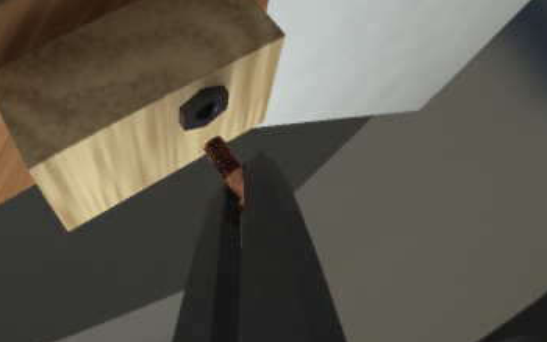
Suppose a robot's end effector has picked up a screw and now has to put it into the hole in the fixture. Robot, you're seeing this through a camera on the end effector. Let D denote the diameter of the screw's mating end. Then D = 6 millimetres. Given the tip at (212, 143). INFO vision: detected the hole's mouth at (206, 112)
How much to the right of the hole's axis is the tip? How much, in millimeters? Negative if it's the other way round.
-3.5
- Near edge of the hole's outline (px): (204, 108)
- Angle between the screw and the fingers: 47°
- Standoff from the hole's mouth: 8.0 mm
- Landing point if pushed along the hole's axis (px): (196, 120)
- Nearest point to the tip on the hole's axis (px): (223, 135)
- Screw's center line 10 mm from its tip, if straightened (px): (234, 173)
